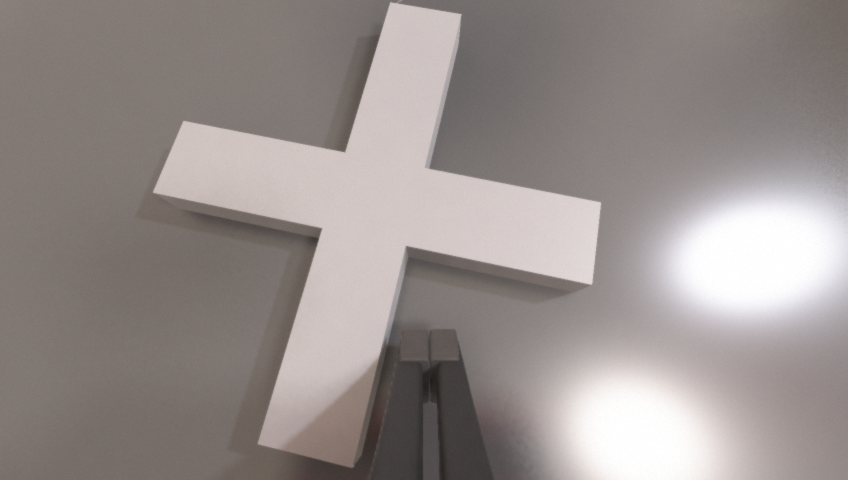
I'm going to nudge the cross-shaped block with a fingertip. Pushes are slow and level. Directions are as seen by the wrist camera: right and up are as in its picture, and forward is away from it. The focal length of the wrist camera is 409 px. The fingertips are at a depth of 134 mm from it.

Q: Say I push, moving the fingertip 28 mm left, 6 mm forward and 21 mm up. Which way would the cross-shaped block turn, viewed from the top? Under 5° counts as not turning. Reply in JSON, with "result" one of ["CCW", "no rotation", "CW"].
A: {"result": "CW"}

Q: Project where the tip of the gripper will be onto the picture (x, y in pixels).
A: (346, 284)

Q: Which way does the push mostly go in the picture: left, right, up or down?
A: left

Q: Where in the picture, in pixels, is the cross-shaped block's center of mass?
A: (377, 205)

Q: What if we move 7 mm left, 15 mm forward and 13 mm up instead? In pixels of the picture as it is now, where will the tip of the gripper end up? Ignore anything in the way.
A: (410, 304)

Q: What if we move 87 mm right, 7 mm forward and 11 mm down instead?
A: (681, 378)

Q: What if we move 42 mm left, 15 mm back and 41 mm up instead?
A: (287, 225)

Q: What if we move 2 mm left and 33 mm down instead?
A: (423, 449)

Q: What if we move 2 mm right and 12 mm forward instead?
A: (433, 341)
